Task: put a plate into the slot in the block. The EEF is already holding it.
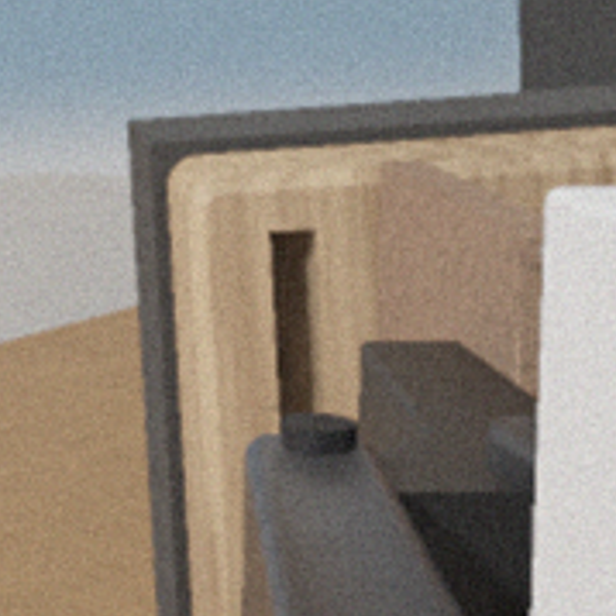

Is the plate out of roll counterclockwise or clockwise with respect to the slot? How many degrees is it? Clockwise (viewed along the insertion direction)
4° clockwise

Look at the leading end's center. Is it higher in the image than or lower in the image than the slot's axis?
Higher

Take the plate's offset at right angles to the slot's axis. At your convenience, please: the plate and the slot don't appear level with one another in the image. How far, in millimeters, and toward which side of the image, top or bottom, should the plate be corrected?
Toward the bottom, 8.0 mm

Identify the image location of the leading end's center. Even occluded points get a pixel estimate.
(398, 322)

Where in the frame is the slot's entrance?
(300, 387)

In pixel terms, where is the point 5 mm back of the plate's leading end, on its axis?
(409, 332)

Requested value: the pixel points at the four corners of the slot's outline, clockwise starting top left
(268, 231), (315, 228), (330, 540), (284, 543)

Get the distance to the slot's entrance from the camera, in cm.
18.7 cm

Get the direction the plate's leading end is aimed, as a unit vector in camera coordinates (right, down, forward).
[0.04, -0.13, 0.99]

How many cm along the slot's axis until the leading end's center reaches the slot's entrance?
0.41 cm

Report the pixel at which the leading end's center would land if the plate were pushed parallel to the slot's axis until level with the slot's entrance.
(389, 314)

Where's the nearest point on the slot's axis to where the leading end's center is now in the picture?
(307, 396)

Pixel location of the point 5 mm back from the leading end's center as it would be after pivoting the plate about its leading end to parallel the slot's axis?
(410, 332)
